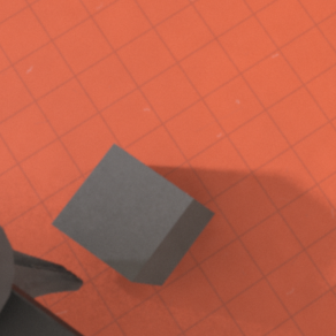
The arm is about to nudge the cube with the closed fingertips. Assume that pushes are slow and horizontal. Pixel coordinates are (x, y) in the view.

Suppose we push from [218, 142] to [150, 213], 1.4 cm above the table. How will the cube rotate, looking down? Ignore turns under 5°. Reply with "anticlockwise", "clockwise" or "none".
none
